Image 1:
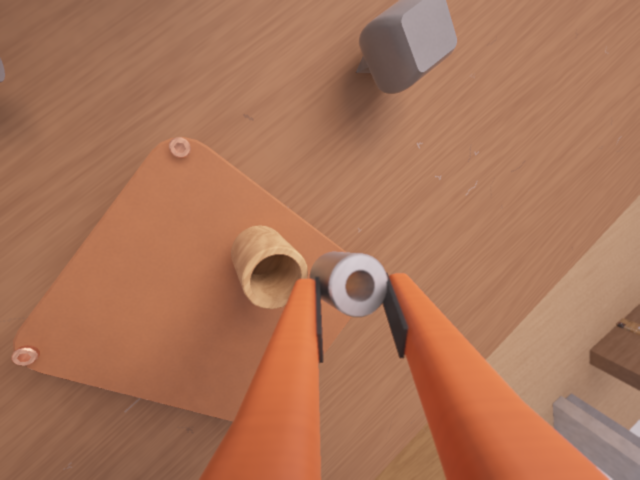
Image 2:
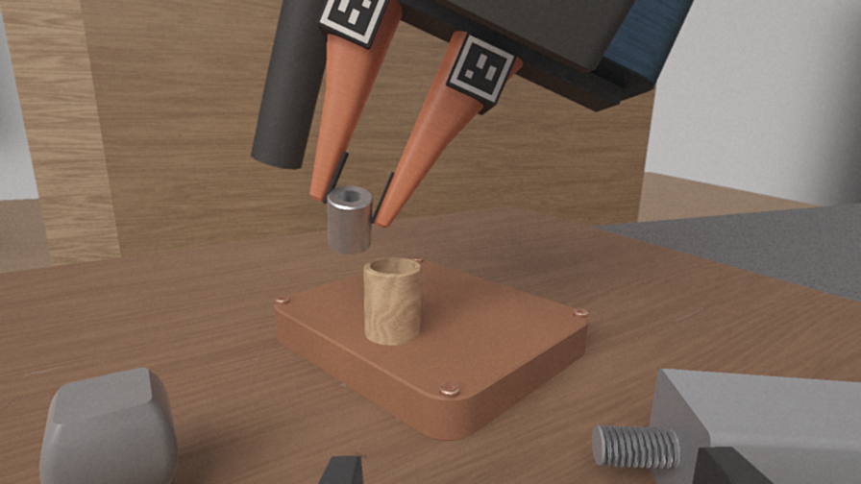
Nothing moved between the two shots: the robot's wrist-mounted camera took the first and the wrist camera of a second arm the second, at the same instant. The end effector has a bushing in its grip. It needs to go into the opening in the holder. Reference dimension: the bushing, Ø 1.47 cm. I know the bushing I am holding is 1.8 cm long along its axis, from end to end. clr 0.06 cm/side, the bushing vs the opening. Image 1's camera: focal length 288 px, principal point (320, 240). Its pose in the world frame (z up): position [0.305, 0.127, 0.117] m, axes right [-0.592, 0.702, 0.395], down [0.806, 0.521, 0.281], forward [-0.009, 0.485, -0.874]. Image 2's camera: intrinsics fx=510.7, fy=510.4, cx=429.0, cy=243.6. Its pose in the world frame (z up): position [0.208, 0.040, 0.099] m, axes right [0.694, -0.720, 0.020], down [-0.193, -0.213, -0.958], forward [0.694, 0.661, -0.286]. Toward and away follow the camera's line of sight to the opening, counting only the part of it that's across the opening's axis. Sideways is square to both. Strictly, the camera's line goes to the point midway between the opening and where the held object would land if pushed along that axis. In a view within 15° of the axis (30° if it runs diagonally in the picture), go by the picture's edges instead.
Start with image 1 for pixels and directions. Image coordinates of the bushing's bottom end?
(334, 277)

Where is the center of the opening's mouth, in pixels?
(276, 278)

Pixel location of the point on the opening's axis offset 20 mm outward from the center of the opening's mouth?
(299, 312)

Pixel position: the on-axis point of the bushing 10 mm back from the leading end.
(347, 281)

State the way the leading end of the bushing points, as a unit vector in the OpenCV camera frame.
[-0.28, 0.01, 0.96]

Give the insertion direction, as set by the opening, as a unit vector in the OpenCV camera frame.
[-0.40, -0.28, 0.87]

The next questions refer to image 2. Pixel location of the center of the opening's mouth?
(392, 265)

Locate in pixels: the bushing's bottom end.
(349, 241)

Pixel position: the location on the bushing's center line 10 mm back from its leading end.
(349, 217)

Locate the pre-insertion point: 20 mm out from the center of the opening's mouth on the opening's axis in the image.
(392, 210)

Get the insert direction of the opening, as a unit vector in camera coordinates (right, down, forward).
[-0.02, 0.96, 0.29]

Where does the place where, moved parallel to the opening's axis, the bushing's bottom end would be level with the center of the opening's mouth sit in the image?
(350, 265)

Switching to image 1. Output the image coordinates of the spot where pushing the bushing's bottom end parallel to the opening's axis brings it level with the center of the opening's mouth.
(321, 266)

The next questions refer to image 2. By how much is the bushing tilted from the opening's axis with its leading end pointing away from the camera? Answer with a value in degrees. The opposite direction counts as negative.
18.7

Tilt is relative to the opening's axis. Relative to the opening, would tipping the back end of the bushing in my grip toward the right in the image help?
No

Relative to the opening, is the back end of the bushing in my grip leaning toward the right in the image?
Yes
